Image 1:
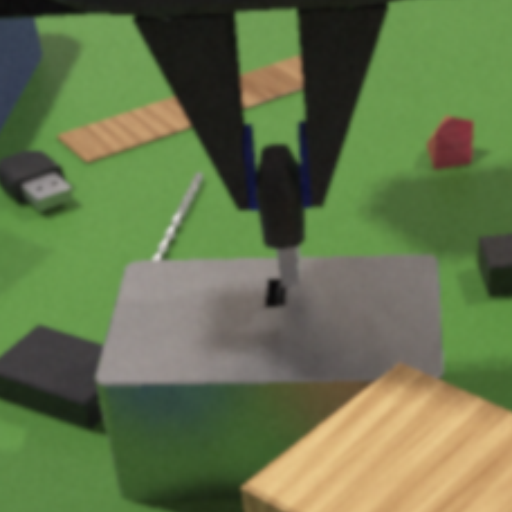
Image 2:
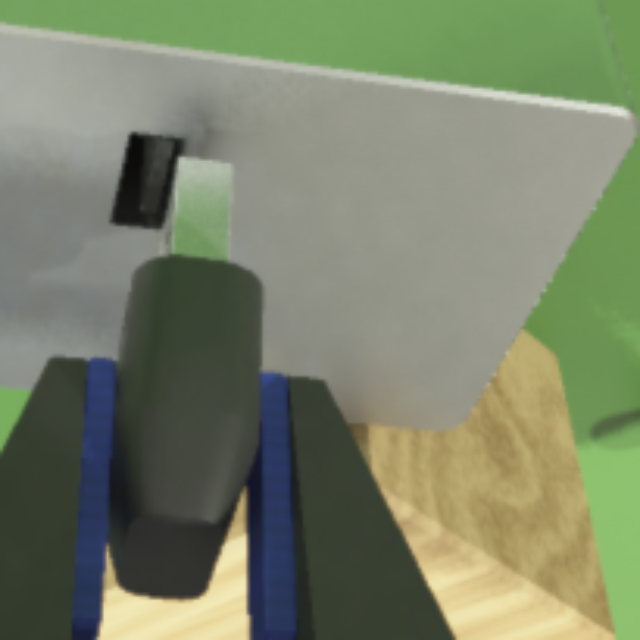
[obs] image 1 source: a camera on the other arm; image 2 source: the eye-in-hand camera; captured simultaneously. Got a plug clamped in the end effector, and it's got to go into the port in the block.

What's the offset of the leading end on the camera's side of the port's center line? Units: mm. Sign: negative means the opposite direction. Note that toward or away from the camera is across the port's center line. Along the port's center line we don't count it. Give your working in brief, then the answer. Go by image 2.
Image 2: leading end at (196,205), port at (146,183)
Image 1: leading end at (291,272), port at (275,292)
Let g be the gap along the axis, d the offset away from image 2's camera, and s the offset to the right in image 2
s ≈ 4.2 mm
In image 2 it looks 1.7 mm out along the axis: 0.76 g + 0.65 d - 0.02 s = 1.7
In image 1 it looks 4.4 mm out along the axis: 0.83 g - 0.55 d + 0.02 s = 4.4
Solving: g = 4.0 mm, d = -1.9 mm
So: 1.9
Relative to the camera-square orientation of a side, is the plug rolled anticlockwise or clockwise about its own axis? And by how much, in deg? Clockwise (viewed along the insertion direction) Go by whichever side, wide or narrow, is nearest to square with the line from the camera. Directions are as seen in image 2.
5° clockwise
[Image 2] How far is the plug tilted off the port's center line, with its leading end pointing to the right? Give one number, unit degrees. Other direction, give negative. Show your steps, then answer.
Leading end at (196,205)
30 mm back along its center line: (170,549)
If it were straight, that would be at (194,552)
The difference has a component of 24.5 px to the left
At about 14.84 px/mm, that's 24.5 / 14.84 = 1.7 mm
Its tail end leans asin(1.7 / 30) = 3° that way, so its leading end points to the right
So: 3
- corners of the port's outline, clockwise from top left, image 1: (267,278), (287,278), (284,306), (264,307)
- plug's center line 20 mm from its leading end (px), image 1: (280,198)
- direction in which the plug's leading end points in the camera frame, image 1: [0.11, 0.74, 0.67]
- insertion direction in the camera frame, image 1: [0.05, 0.74, 0.67]
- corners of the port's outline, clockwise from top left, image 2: (129,131), (187,138), (162,230), (108,224)
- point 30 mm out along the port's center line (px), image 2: (134,510)
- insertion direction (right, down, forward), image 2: [0.00, -0.70, 0.71]
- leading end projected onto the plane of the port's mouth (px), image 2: (196,169)
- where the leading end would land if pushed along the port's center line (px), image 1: (292,286)
